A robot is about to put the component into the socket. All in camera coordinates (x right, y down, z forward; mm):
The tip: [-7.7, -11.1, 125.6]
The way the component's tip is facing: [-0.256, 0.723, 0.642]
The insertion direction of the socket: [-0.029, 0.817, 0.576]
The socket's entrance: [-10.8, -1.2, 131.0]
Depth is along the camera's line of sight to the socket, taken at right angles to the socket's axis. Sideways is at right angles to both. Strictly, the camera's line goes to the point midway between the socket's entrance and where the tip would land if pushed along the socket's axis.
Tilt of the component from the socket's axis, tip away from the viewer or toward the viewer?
Away

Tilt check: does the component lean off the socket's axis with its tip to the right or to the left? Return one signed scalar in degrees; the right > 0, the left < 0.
-13

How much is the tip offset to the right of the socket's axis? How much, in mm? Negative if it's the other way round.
2.9

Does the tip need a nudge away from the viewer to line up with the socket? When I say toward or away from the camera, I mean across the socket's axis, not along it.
No
